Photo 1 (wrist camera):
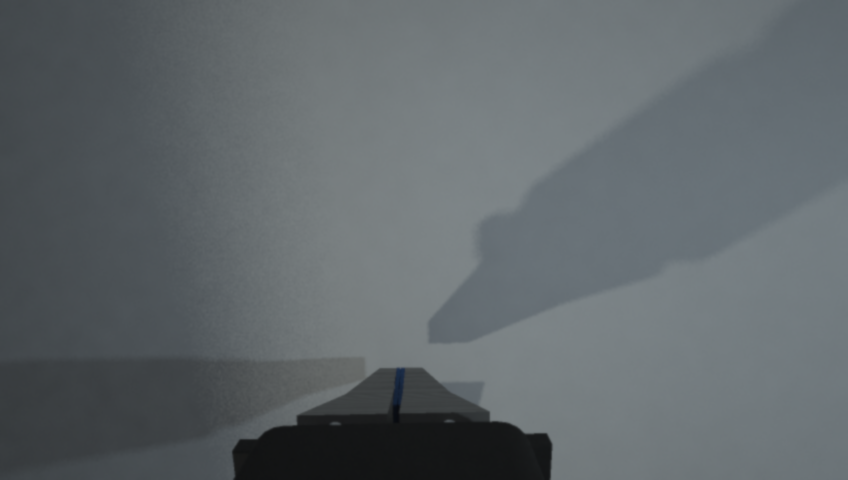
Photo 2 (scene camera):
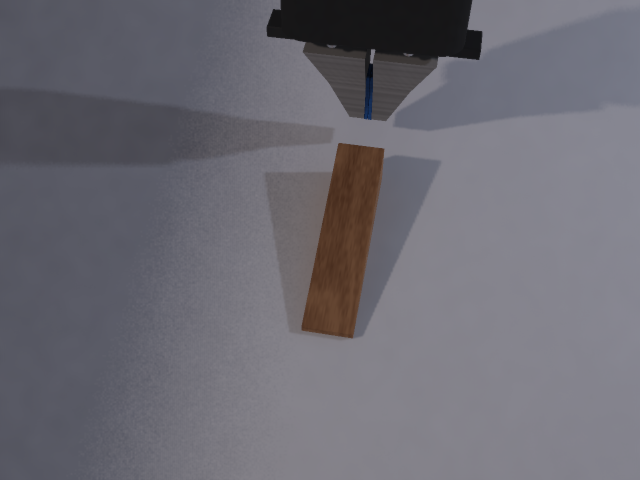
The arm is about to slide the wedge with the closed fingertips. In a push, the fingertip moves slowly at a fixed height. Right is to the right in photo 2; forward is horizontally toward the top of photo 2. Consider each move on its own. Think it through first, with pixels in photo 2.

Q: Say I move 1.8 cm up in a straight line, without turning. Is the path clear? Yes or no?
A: Path of the gripper's tip: (369, 112) to (370, 84)
Height above the table: 1.5 cm to 3.4 cm
Nothing is in the way.
Answer: Yes

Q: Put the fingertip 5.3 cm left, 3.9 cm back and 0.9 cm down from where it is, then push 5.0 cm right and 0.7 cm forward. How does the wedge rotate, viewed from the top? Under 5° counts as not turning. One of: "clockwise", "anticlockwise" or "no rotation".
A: Center of mass: (349, 219)
Path: (260, 183) to (364, 171)
Looking along the push, its line passes 2.9 cm left of the center of mass.
Pushing on the left turns it clockwise.
Answer: clockwise

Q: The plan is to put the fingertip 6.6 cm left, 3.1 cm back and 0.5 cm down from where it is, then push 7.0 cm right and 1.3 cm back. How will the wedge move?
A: Center of mass: (349, 219)
Path: (233, 166) to (380, 185)
Looking along the push, its line passes 2.0 cm left of the center of mass.
Pushing on the left turns it clockwise.
Answer: It slides, and turns clockwise by about 35° (seen from above).

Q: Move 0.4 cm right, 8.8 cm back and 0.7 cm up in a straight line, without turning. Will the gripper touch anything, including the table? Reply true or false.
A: Path of the gripper's tip: (369, 112) to (386, 242)
Height above the table: 1.5 cm to 2.3 cm
After 2.4 cm, a finger hits the wedge at (350, 144).
Answer: true

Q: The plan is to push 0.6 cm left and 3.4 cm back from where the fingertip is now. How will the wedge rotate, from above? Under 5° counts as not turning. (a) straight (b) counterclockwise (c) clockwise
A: Center of mass: (349, 219)
Path: (369, 112) to (358, 161)
The line of the push goes through the center of mass.
That leaves almost no lever to turn it.
Answer: a

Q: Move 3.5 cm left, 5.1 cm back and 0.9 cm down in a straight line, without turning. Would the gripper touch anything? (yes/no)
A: Path of the gripper's tip: (369, 112) to (297, 202)
Height above the table: 1.5 cm to 0.6 cm
After 2.5 cm, a finger hits the wedge at (341, 143).
Answer: yes

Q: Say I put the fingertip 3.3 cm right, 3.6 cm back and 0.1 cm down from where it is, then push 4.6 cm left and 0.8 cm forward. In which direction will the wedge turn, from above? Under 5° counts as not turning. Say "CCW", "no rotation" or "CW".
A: Center of mass: (349, 219)
Path: (442, 165) to (344, 153)
Looking along the push, its line passes 3.4 cm right of the center of mass.
Pushing on the right turns it counterclockwise.
Answer: CCW

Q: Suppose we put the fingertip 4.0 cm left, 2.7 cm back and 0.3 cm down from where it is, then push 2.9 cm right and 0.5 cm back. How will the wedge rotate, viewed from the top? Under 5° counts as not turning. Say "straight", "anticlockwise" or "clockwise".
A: Center of mass: (349, 219)
Path: (288, 155) to (349, 162)
Looking along the push, its line passes 3.0 cm left of the center of mass.
Pushing on the left turns it clockwise.
Answer: clockwise
